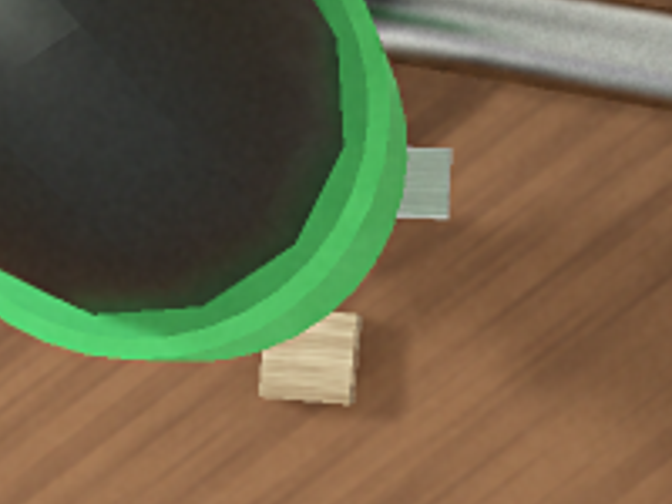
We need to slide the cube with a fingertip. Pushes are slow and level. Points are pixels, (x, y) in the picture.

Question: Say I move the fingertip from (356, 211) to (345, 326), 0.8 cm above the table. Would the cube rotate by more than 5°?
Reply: Yes.
